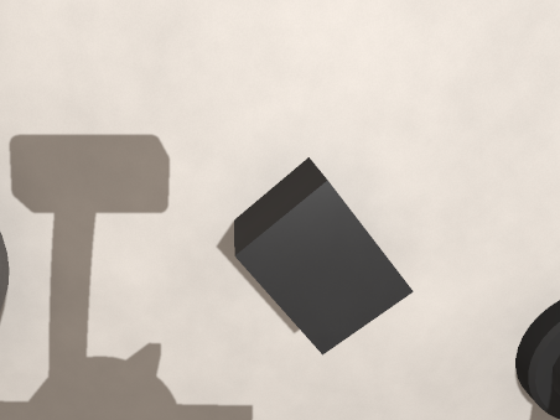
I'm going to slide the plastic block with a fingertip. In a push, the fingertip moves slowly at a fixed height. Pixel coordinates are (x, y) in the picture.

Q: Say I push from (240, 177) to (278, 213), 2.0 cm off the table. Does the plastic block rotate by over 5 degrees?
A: No
